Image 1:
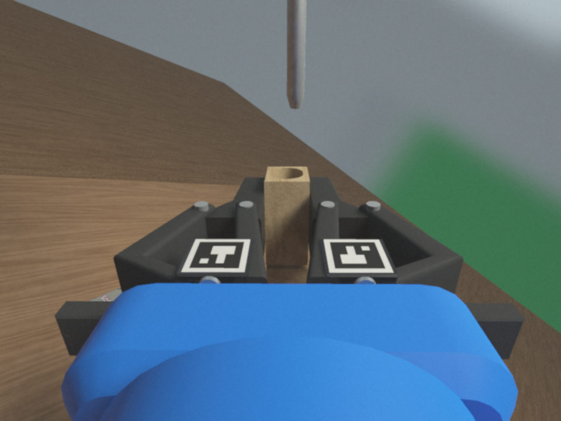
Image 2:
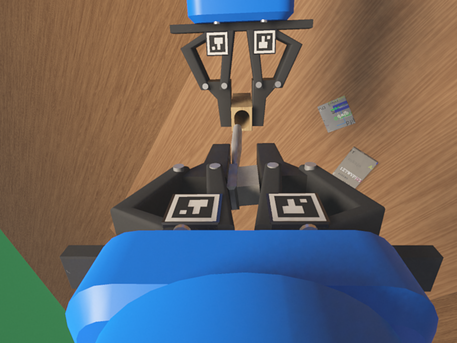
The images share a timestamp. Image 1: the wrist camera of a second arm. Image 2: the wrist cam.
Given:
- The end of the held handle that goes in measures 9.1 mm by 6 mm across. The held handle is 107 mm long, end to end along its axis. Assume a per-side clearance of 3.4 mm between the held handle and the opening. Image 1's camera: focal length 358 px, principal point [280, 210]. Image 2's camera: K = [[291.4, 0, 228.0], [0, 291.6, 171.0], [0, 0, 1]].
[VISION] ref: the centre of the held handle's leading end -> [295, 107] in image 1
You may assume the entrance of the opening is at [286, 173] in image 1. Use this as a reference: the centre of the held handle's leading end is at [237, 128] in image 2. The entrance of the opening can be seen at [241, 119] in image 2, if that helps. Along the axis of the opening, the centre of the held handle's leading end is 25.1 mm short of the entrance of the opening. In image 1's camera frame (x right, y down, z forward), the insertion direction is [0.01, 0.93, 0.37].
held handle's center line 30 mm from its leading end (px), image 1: [296, 15]
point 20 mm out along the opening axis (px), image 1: [286, 121]
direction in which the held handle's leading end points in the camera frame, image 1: [0.00, 0.90, 0.43]
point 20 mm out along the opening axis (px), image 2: [241, 127]
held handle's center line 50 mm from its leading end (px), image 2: [236, 151]
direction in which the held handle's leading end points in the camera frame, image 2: [0.05, -0.40, 0.92]
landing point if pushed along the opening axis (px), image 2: [238, 118]
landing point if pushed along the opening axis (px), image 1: [294, 173]
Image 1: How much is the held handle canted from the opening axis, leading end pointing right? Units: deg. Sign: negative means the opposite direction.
0
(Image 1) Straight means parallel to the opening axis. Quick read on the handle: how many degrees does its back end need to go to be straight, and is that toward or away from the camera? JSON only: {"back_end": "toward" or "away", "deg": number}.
{"back_end": "away", "deg": 4}
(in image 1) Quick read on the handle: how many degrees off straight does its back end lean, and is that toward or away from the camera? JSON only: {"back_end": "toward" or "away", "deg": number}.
{"back_end": "toward", "deg": 4}
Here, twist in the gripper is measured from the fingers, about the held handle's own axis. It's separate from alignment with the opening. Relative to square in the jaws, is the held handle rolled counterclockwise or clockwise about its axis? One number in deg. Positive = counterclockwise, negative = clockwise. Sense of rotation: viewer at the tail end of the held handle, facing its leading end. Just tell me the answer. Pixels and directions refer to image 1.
6
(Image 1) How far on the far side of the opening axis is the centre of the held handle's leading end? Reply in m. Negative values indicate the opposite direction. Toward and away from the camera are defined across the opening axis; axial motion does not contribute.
-0.0007
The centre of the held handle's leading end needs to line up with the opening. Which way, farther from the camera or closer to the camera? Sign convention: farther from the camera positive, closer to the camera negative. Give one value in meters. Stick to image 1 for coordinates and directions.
0.0007
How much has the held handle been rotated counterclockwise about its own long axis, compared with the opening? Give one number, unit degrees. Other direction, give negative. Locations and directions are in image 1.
6
